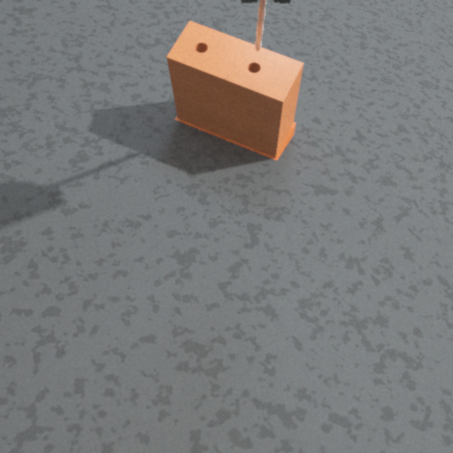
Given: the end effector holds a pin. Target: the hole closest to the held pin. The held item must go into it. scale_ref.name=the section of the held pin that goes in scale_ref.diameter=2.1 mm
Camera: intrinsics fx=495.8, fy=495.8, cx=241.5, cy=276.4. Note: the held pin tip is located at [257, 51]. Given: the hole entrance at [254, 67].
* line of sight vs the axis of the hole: 42°
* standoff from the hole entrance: 7.8 mm
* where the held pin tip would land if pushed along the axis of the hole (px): [256, 68]
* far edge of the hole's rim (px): [254, 62]
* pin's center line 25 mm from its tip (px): [262, 9]
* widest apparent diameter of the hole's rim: 13 px
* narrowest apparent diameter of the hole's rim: 11 px
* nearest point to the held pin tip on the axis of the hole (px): [254, 50]

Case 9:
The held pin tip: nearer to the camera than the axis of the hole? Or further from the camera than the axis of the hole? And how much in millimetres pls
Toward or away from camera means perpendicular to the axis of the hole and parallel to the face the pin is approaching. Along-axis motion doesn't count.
nearer, 0.2 mm

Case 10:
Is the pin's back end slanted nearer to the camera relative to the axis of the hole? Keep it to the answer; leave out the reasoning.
yes
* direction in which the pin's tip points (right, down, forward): [-0.02, 0.03, 1.00]
